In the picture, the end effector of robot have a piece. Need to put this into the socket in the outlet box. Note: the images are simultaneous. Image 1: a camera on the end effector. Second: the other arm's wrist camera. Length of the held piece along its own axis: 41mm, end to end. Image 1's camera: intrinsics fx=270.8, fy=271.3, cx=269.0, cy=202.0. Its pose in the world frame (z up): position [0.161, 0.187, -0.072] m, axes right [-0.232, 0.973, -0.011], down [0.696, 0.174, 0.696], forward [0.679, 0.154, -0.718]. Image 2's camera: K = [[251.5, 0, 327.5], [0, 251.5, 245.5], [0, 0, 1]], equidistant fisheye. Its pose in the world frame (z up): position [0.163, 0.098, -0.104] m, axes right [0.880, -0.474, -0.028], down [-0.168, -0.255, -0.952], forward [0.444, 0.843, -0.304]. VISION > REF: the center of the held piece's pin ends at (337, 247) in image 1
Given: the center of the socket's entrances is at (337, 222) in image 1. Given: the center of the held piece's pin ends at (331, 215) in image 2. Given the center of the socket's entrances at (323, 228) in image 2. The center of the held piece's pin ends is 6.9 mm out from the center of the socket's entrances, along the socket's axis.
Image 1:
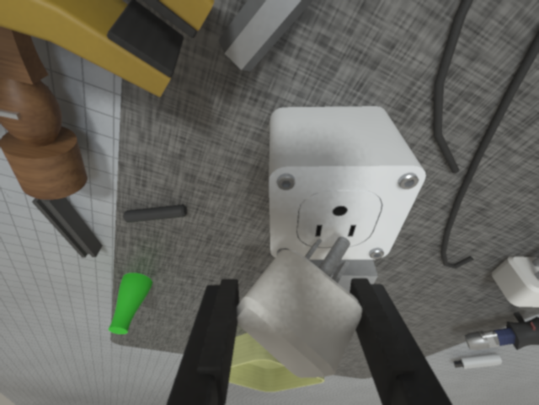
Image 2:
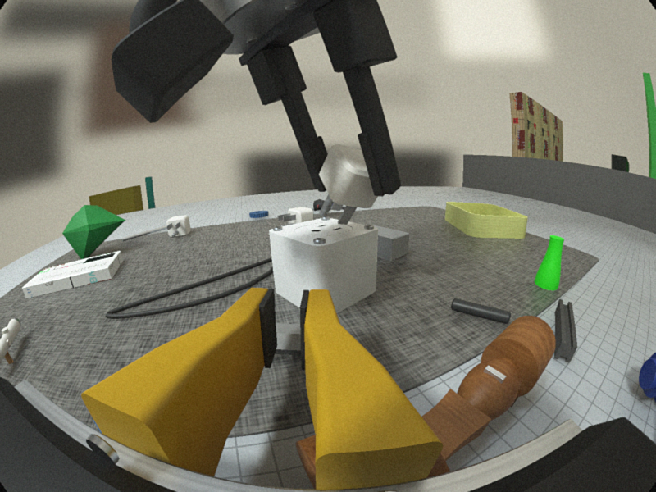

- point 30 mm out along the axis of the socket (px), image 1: (354, 299)
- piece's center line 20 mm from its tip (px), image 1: (310, 289)
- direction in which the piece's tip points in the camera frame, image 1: [0.58, -0.59, 0.56]
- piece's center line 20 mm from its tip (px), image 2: (345, 189)
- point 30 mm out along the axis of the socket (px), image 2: (321, 178)
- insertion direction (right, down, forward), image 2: [0.03, 0.95, 0.30]
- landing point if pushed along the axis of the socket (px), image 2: (331, 226)
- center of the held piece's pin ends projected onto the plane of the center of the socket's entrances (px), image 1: (334, 233)
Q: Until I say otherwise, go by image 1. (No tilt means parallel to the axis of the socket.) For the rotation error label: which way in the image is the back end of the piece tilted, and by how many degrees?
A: Left, 34°
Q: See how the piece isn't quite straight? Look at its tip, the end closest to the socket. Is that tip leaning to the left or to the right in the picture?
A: Right
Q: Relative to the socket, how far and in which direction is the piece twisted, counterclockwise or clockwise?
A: It's twisted 19° clockwise.
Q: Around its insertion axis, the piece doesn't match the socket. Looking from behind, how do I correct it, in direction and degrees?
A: Counter-clockwise by 19°
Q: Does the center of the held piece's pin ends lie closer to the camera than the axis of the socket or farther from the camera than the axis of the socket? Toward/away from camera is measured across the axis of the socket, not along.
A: farther
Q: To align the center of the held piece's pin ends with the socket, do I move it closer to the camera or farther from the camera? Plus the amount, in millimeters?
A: 6 mm closer
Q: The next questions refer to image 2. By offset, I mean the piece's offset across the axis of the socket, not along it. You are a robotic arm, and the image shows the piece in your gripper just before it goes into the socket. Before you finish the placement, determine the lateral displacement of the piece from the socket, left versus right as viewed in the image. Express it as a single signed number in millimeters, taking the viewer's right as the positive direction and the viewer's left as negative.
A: +5 mm
